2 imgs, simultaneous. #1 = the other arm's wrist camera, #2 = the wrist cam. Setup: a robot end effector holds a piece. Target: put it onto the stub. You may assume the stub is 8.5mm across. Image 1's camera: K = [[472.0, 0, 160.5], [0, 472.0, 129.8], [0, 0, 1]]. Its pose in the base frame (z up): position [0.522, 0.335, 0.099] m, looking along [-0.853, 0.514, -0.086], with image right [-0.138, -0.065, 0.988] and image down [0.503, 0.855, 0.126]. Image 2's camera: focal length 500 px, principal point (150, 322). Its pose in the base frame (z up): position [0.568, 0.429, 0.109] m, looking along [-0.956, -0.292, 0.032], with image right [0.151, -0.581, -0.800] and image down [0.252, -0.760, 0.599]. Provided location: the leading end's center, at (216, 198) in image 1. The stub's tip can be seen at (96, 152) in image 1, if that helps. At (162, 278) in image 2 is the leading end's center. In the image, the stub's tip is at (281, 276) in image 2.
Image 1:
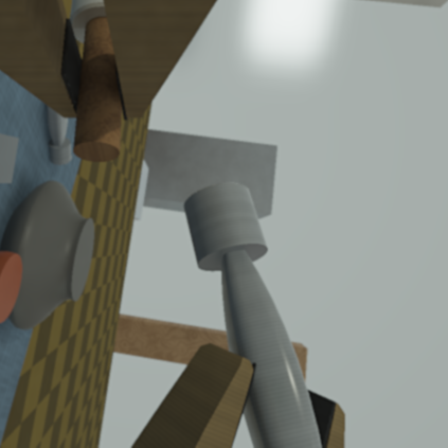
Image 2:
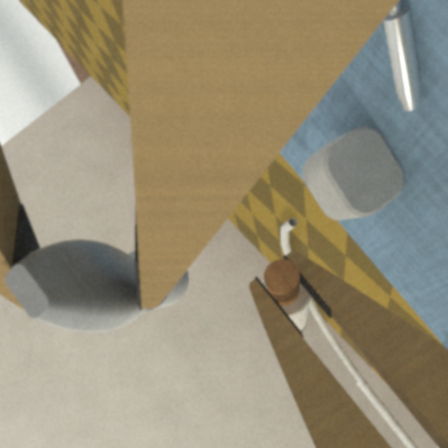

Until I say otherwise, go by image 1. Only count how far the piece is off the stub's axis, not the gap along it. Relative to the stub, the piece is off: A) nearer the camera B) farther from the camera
B
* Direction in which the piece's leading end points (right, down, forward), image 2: [0.37, -0.11, 0.92]
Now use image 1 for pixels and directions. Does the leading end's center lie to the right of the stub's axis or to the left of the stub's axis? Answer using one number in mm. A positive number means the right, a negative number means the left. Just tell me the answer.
23.6
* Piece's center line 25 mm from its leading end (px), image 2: (121, 282)
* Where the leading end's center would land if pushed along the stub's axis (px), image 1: (215, 188)
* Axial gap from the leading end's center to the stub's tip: 2.3 mm
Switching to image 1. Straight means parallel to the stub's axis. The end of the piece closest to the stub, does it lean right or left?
It leans left.
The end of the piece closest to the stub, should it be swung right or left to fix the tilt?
It should be swung right.
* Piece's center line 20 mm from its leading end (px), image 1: (242, 292)
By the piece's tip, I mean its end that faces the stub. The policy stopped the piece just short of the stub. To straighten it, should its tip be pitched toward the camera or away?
Its tip should be pitched toward the camera.
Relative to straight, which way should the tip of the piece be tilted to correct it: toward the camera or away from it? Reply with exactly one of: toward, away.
toward
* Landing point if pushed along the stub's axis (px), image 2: (164, 279)
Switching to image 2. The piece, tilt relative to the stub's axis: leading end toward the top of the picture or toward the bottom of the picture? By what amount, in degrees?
10.7° up
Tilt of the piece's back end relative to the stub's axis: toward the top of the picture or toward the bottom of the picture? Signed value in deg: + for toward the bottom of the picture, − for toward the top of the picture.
10.7
